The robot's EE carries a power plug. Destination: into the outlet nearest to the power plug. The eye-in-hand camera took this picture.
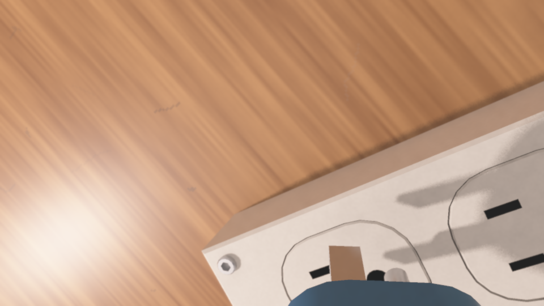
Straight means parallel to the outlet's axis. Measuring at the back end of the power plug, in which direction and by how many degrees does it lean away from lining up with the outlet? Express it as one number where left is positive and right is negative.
-13°
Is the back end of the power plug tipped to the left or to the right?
right
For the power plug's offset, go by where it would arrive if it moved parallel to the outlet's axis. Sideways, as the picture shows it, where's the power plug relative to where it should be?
Too far right
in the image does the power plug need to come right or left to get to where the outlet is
left
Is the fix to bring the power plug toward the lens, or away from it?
Away from the lens, 9.4 mm.
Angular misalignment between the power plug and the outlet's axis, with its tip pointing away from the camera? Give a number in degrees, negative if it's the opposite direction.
-5
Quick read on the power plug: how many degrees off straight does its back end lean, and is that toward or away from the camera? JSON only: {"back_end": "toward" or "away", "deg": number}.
{"back_end": "away", "deg": 5}
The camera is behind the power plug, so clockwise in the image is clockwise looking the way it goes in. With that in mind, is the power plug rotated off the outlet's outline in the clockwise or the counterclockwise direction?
It's rotated off in the clockwise direction.
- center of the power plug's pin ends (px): (366, 274)
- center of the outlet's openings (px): (355, 287)
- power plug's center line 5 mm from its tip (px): (369, 290)
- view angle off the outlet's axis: 32 degrees
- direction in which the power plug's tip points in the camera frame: [0.06, -0.40, 0.92]
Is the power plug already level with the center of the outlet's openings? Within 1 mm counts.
no
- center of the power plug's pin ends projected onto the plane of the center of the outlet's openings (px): (370, 254)
